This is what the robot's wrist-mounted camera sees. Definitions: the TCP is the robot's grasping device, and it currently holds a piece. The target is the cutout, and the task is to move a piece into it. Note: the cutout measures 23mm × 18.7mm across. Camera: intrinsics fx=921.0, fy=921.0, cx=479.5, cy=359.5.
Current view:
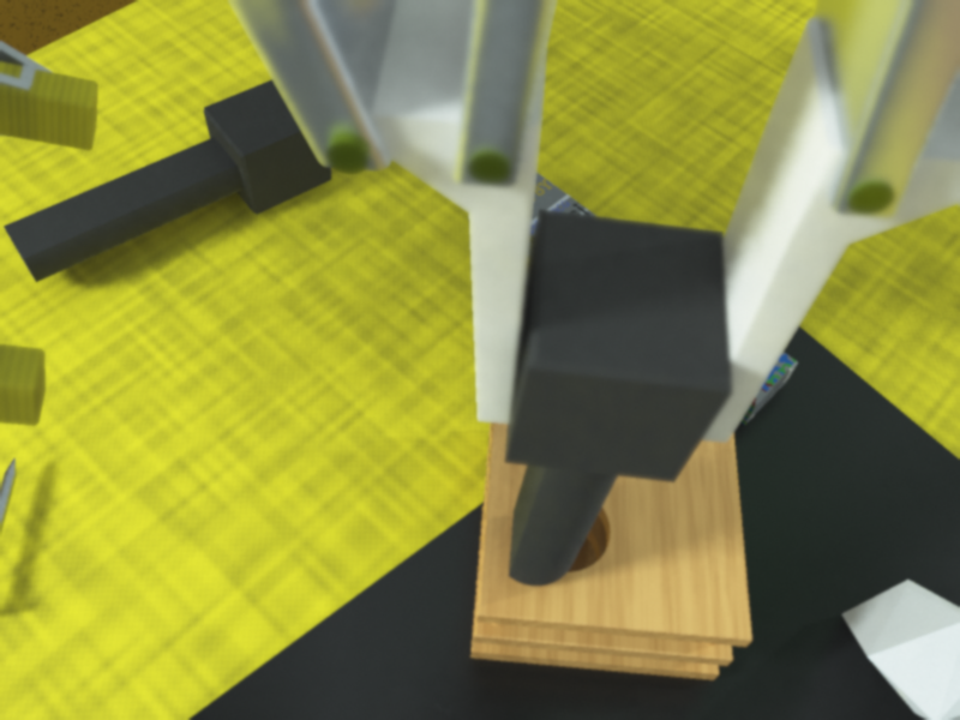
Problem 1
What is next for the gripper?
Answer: Tilt the piece's top 2 deg left and 2 deg away from the camera, pivoting on its tip. Shift the piece 6 mm right and 8 mm away from the camera. Then guide it straight in.
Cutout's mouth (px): (564, 527)
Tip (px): (534, 545)
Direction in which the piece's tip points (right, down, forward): [-0.08, 0.51, 0.85]
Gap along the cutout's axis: 3 mm
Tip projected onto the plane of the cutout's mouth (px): (533, 549)
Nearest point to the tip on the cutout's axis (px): (565, 523)
